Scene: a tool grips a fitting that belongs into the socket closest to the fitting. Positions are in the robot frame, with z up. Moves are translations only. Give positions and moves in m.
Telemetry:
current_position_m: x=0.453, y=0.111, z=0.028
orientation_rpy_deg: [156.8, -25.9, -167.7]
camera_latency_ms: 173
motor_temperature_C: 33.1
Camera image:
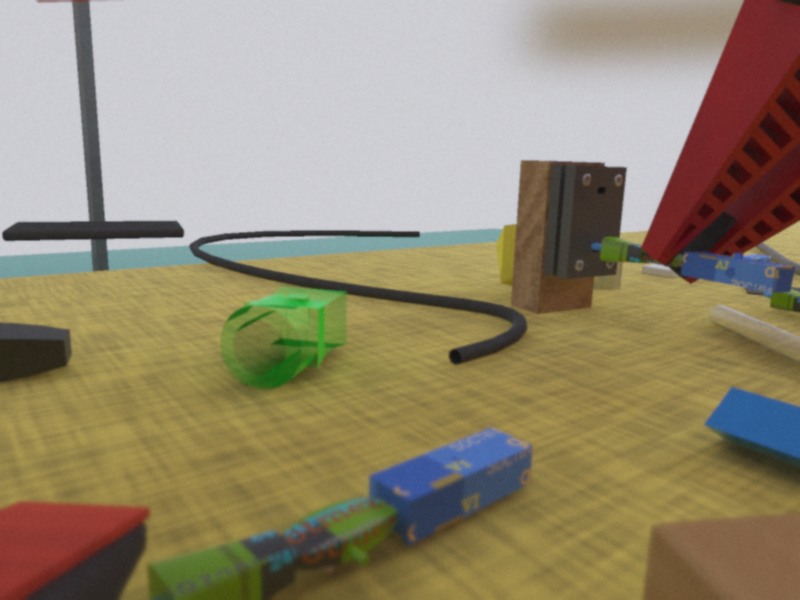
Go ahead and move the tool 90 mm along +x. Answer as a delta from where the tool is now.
x=0.090, y=0.000, z=0.000
